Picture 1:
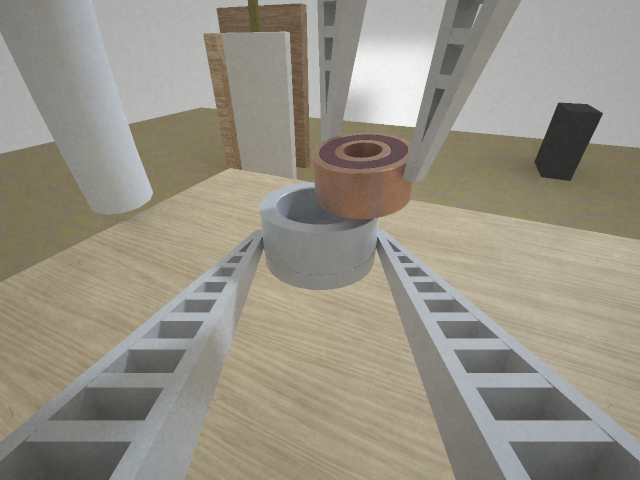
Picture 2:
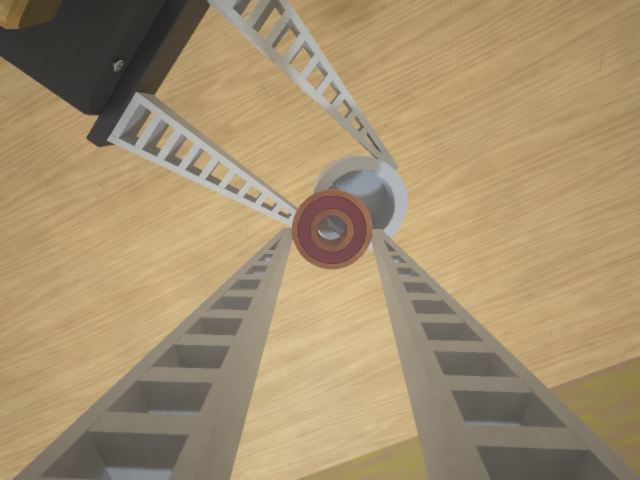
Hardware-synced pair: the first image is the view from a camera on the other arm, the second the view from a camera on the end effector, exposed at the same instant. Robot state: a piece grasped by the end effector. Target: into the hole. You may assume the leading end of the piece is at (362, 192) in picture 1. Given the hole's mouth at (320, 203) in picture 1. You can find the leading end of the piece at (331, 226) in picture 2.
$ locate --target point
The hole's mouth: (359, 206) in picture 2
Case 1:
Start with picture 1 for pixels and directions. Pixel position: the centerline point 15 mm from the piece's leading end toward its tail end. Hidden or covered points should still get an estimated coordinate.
(362, 151)

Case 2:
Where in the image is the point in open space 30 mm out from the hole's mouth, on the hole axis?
(320, 119)

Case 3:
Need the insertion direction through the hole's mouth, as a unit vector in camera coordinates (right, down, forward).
[0.00, 0.86, 0.52]

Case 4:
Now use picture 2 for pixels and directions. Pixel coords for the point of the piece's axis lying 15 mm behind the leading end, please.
(332, 230)

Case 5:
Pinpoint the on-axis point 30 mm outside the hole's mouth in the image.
(372, 221)

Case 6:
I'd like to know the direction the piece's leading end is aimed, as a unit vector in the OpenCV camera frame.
[0.01, -0.17, 0.99]

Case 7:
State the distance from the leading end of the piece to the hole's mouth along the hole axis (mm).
6.7 mm

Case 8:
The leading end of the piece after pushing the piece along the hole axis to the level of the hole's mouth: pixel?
(330, 222)

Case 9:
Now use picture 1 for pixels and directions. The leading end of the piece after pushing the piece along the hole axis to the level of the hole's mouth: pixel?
(361, 209)

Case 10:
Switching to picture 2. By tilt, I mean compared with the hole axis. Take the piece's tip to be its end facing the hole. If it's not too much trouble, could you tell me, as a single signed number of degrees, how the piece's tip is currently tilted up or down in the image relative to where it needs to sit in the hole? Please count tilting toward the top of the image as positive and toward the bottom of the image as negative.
-8.0°

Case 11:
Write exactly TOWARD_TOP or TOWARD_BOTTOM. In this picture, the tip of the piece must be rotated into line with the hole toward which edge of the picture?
TOWARD_TOP

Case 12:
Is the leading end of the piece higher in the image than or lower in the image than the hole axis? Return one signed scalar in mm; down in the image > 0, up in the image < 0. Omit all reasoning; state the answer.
7.9

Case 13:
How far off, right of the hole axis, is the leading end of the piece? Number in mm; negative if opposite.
-14.1

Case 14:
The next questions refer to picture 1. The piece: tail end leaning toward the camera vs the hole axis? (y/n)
yes
